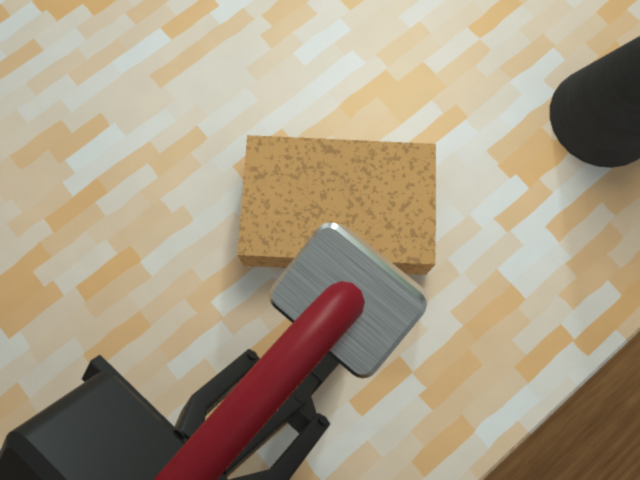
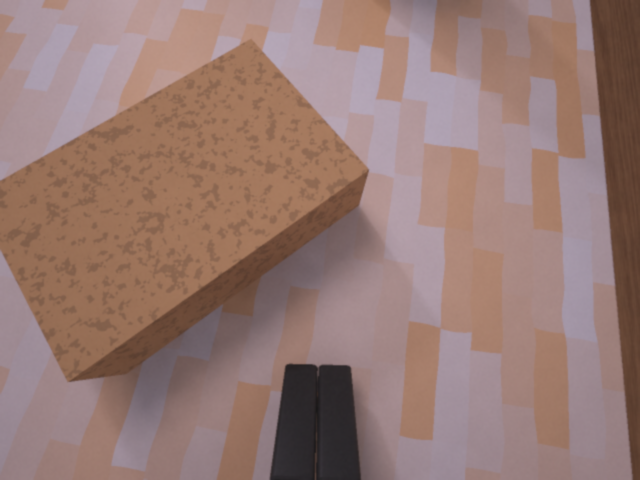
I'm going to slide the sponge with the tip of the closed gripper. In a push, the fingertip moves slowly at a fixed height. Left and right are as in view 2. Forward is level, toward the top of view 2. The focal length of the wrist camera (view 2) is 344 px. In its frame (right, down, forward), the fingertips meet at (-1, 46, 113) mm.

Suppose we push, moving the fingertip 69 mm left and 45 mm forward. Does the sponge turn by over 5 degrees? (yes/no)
yes

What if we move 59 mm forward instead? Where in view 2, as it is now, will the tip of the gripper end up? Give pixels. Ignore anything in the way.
(318, 211)

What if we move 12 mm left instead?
(282, 378)

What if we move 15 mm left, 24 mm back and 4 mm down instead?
(272, 458)

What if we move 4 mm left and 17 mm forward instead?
(306, 324)

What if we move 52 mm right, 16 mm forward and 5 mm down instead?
(462, 328)
